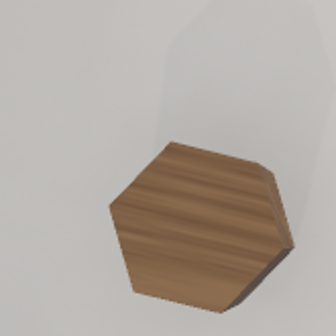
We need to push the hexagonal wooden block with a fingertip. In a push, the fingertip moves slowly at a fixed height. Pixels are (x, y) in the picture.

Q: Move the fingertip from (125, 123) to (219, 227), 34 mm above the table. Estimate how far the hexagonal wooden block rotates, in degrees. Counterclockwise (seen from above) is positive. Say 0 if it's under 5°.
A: -34
